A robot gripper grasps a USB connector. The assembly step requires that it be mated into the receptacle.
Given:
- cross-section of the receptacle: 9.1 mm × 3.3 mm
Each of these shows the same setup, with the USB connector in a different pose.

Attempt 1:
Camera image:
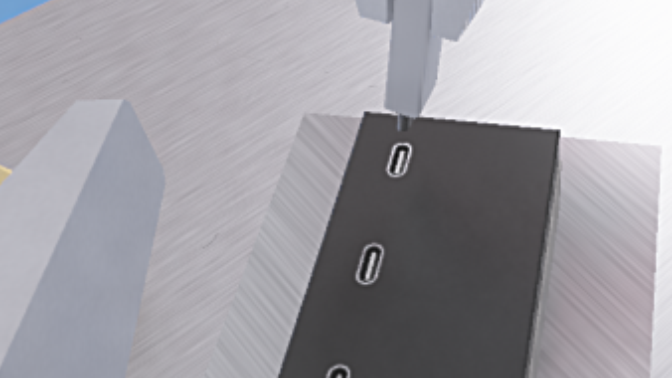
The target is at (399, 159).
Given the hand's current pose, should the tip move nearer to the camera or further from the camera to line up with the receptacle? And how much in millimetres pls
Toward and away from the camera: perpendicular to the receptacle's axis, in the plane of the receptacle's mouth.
0.4 mm nearer
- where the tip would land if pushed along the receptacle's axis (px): (411, 156)

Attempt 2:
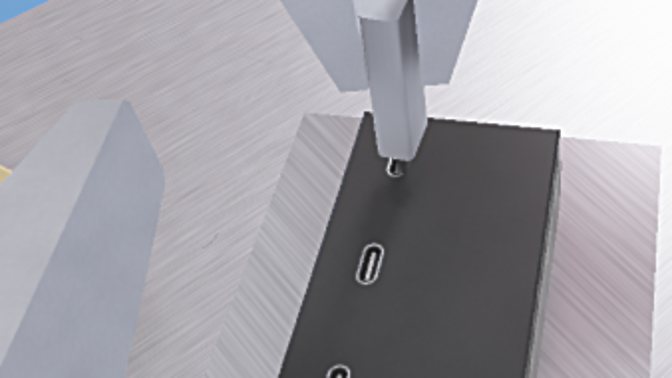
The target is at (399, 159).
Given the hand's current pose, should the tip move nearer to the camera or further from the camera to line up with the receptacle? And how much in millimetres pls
0.7 mm further
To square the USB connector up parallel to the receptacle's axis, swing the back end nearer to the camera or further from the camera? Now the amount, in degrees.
0°
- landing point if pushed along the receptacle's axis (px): (406, 161)

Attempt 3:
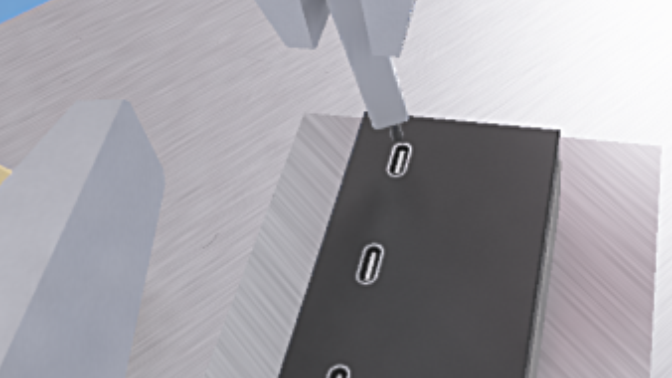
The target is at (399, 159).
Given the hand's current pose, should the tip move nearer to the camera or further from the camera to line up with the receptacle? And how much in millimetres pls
2.3 mm nearer
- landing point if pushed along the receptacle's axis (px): (398, 152)

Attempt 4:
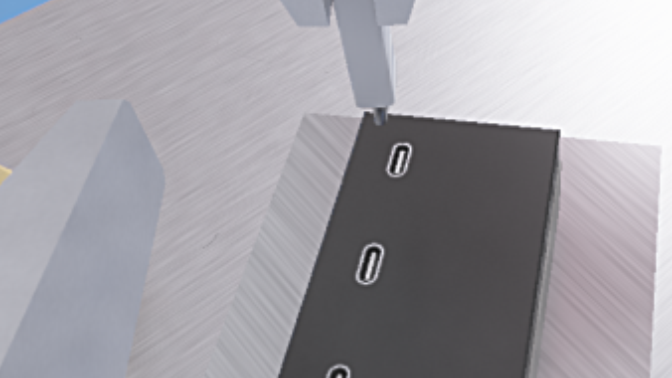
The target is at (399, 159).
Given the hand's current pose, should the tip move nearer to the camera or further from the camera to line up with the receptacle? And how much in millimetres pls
4.5 mm further
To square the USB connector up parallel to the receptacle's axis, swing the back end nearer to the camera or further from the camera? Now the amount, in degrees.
2° nearer
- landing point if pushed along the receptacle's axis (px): (391, 176)

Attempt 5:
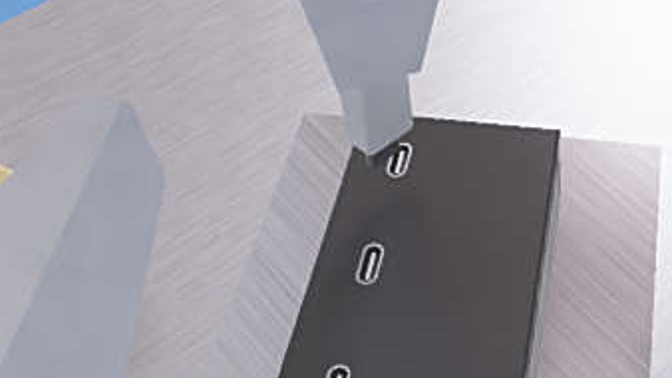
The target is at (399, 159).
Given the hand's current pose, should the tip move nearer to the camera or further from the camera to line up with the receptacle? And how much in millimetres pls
5.2 mm further
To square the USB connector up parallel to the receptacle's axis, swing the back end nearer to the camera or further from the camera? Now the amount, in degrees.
3° nearer
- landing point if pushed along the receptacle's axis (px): (387, 179)

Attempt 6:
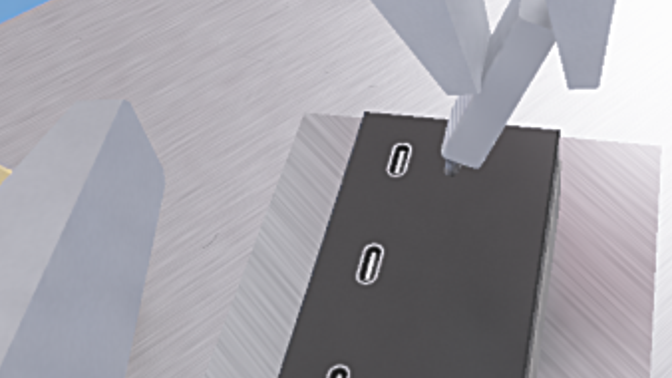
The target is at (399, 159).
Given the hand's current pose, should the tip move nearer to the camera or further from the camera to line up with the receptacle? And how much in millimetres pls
23.8 mm further
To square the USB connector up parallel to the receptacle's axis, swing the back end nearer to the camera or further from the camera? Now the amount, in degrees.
8° further
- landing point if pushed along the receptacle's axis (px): (458, 239)

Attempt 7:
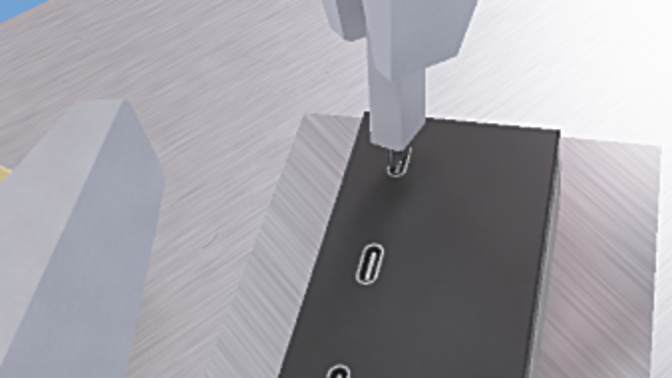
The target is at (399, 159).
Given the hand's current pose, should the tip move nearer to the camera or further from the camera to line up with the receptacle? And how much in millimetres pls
0.1 mm nearer
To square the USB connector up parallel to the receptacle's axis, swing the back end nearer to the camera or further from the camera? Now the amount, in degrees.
7° nearer
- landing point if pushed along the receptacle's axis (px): (399, 159)

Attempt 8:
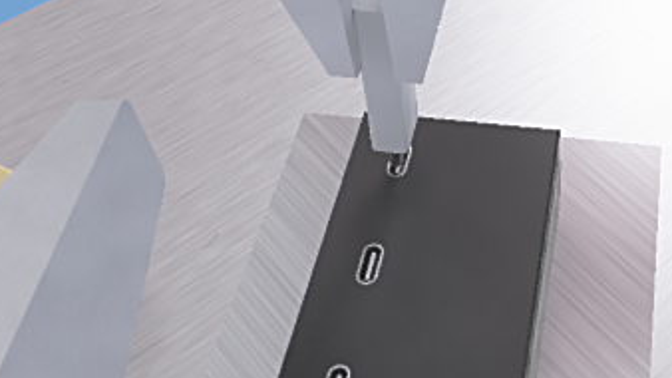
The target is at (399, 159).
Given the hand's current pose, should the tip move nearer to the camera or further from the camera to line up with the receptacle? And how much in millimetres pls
0.0 mm
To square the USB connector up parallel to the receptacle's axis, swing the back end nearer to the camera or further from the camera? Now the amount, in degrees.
0°
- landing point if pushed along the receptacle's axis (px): (399, 159)
